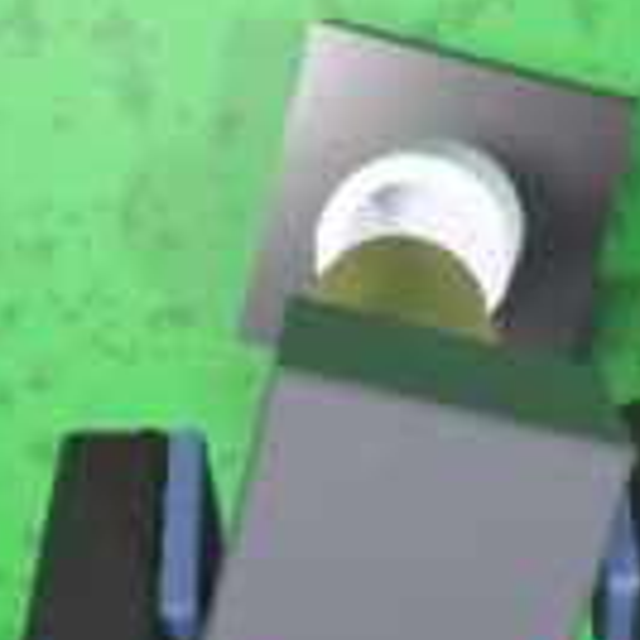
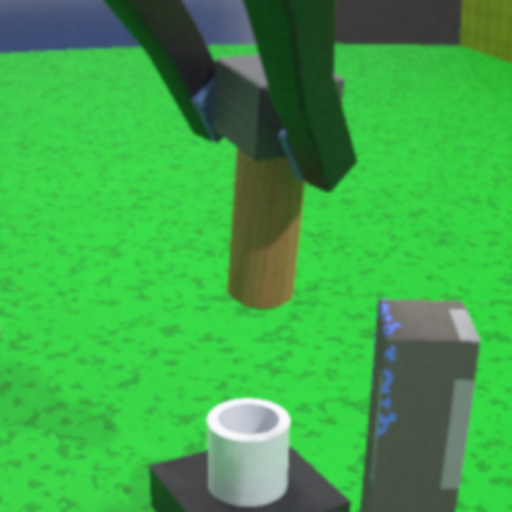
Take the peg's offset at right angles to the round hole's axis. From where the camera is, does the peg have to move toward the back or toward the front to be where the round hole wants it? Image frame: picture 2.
back

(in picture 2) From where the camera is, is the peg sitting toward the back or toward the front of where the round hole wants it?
front

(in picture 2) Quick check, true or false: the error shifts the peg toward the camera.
True

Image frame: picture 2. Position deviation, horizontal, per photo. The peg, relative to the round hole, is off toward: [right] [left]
Right

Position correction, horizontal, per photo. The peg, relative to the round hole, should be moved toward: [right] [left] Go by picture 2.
Left

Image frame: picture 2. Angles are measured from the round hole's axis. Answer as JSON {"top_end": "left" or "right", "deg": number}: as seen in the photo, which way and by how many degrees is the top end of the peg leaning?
{"top_end": "right", "deg": 3.4}

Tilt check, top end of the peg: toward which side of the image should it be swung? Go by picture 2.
Left

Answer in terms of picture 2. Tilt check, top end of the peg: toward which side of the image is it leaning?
Right

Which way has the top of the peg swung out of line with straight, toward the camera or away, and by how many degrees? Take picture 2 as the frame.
Toward the camera, 8.1°

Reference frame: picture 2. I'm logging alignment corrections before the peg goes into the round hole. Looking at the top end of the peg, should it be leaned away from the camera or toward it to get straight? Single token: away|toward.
away

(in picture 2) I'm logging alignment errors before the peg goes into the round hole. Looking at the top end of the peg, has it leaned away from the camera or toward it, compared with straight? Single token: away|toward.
toward
